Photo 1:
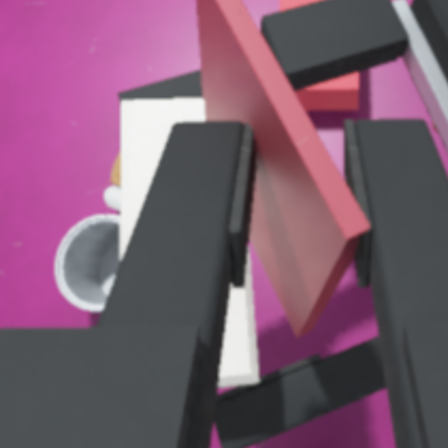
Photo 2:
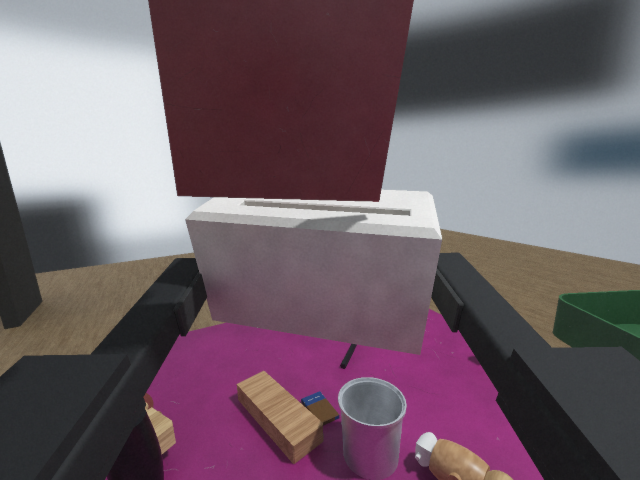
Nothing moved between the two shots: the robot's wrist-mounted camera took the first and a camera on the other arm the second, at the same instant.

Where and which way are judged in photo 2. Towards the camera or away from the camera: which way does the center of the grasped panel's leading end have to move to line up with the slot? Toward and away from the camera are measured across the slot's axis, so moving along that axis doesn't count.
Away
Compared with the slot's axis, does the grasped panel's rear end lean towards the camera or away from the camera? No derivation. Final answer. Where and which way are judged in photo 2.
Away
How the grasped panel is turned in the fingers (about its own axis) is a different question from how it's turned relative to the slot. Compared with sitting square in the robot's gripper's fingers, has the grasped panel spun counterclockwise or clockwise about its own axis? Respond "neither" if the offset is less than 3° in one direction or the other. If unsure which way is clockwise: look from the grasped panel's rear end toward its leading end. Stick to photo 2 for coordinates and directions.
Counterclockwise
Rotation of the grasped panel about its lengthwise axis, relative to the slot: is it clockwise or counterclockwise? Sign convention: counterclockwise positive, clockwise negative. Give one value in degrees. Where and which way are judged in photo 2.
20
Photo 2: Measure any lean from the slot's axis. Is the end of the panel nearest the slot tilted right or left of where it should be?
left
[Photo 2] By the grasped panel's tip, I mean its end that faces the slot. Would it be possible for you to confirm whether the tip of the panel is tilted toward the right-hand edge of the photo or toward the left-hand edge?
It is tilted toward the left-hand edge.
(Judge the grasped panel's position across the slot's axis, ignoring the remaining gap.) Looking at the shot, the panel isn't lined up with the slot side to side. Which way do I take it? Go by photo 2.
Right
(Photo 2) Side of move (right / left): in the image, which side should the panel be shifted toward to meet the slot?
Right
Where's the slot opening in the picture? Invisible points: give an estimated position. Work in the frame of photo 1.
(203, 216)
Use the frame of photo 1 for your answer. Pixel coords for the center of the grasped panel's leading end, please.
(256, 234)
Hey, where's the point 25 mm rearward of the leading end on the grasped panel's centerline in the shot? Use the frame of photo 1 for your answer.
(259, 199)
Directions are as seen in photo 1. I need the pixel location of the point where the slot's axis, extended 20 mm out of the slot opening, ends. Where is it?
(206, 195)
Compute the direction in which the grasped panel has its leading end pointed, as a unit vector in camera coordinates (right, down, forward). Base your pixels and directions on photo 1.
[-0.10, 0.49, 0.87]
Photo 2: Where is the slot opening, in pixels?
(319, 207)
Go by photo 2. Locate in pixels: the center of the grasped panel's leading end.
(281, 197)
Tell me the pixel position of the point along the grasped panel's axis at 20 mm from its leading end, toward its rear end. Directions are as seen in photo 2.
(283, 118)
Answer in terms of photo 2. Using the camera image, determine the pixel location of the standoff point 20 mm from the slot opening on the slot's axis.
(317, 140)
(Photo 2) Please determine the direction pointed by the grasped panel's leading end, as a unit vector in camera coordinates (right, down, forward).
[-0.06, 0.89, 0.46]
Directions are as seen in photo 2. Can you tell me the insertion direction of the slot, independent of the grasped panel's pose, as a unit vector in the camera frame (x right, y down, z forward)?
[0.04, 0.87, 0.49]
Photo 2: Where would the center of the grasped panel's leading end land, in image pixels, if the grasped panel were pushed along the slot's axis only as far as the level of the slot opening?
(284, 221)
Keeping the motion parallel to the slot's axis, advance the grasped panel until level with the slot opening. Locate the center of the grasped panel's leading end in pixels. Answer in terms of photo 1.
(253, 241)
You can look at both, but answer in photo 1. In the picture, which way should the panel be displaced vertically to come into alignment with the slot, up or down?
Up
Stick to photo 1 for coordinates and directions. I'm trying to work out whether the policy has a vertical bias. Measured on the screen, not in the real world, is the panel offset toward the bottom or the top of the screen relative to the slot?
Bottom
